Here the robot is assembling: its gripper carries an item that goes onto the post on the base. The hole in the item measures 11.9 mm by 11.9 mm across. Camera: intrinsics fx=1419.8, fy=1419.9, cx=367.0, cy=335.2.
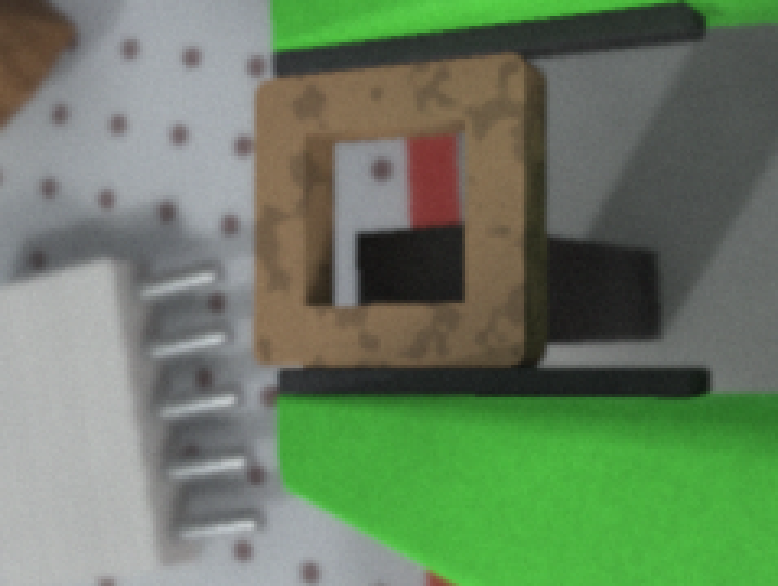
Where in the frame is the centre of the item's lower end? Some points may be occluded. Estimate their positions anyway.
(411, 223)

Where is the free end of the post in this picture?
(411, 289)

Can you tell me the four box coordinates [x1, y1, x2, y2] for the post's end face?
[353, 222, 471, 353]

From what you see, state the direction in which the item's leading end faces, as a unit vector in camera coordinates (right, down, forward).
[0.45, 0.03, 0.89]

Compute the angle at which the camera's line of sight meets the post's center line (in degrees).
26°

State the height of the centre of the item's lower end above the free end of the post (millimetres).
3.8 mm

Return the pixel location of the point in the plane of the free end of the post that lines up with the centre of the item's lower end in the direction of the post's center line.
(434, 226)

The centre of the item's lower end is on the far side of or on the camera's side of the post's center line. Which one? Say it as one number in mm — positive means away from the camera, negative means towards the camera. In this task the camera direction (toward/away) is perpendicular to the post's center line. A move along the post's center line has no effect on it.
-1.4

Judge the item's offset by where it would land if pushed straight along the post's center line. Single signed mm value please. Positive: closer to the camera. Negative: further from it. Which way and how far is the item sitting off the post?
1.4

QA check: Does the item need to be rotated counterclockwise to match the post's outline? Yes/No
Yes

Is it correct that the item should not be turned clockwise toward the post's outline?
Yes
